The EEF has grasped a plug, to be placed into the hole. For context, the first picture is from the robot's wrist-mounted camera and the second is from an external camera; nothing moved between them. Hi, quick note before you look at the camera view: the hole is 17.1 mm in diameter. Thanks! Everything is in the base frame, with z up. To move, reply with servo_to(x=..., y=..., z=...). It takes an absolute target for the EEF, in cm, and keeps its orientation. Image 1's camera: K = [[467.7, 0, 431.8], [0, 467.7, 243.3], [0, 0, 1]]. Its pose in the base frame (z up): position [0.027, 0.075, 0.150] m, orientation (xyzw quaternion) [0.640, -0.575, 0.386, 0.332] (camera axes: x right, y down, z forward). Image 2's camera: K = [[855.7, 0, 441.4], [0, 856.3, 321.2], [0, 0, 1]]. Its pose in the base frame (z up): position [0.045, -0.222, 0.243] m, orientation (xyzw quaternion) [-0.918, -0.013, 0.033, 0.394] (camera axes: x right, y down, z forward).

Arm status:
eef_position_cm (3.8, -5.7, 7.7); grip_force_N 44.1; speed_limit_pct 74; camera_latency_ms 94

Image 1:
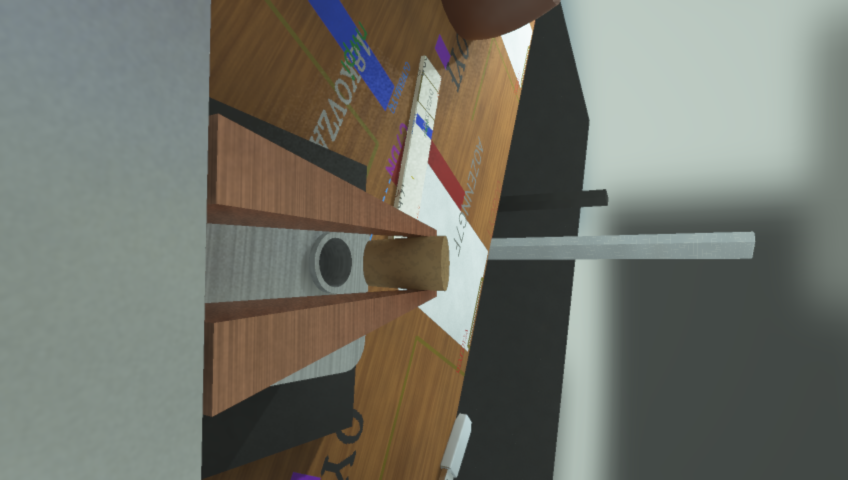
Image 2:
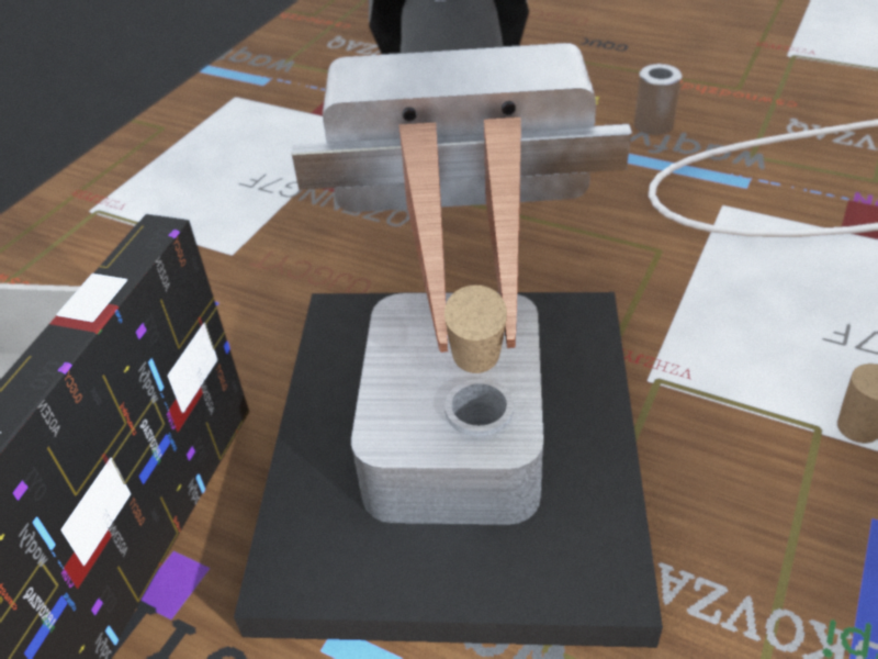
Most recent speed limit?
74%
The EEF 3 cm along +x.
servo_to(x=6.8, y=-5.7, z=7.7)
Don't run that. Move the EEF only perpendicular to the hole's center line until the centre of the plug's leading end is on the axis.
servo_to(x=3.9, y=-6.2, z=7.7)
